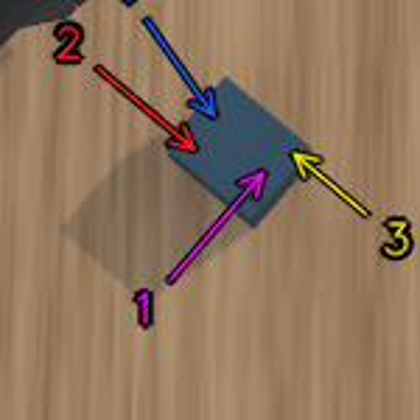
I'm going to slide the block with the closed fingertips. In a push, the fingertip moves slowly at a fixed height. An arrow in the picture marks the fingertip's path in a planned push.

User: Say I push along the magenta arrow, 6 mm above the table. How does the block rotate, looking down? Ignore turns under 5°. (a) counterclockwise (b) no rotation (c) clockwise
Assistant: a
